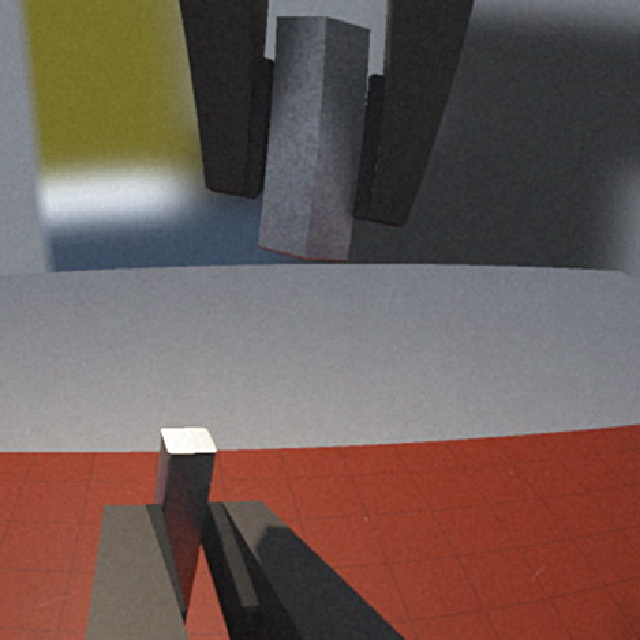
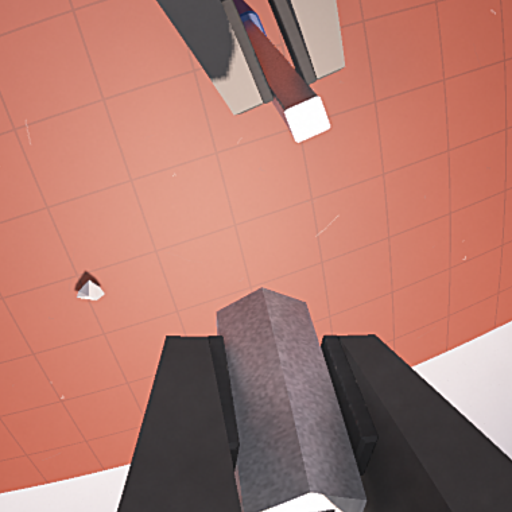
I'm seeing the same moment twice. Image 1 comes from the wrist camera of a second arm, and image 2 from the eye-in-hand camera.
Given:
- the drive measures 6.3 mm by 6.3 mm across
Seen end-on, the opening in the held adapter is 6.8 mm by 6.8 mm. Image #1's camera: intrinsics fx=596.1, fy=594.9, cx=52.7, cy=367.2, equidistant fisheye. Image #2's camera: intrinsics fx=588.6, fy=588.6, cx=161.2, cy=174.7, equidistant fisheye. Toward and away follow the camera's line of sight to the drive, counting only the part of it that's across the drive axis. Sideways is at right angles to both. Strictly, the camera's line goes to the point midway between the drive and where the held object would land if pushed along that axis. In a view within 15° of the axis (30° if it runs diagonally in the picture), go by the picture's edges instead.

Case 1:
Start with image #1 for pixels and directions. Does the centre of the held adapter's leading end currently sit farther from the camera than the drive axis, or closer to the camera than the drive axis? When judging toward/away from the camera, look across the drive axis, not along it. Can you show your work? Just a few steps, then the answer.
Image #1: leading end at (301, 250), drive at (188, 440)
Image #2: leading end at (260, 324), drive at (307, 119)
Let g be the gap along the axis, d the offset away from image #1's camera, and s the offset to the right in image #1
s ≈ 12.7 mm
In image #1 it looks 30.3 mm out along the axis: 0.87 g + 0.49 d - 0.04 s = 30.3
In image #2 it looks -23.3 mm across the axis (right is positive): -0.56 d - 0.83 s = -23.3
Solving: g = 22.6 mm, d = 22.8 mm
So: Farther
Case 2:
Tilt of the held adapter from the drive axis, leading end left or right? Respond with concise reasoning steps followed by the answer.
Leading end at (301, 250)
30 mm back along its center line: (320, 55)
If it were straight, that would be at (313, 54)
The difference has a component of 6.9 px right
At about 6.7 px/mm, that's 6.9 / 6.7 = 1.0 mm
Its rear end leans asin(1.0 / 30) = 2° that way, so its leading end points left
So: Left
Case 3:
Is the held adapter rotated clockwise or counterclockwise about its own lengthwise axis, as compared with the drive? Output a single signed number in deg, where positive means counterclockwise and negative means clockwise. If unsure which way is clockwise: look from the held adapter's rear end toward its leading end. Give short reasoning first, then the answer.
Across its leading end, its midline runs from (258, 243) to (343, 257)
Matched to the drive, that would run from (260, 246) to (339, 254)
So it's rolled about 20° clockwise
So: -20
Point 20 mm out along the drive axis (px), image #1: (203, 293)
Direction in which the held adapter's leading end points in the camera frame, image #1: [-0.04, 0.92, 0.39]
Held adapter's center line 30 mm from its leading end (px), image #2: (297, 494)
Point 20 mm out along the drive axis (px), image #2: (347, 175)
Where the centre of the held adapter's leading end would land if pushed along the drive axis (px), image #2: (237, 242)
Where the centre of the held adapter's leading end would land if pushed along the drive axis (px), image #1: (282, 385)
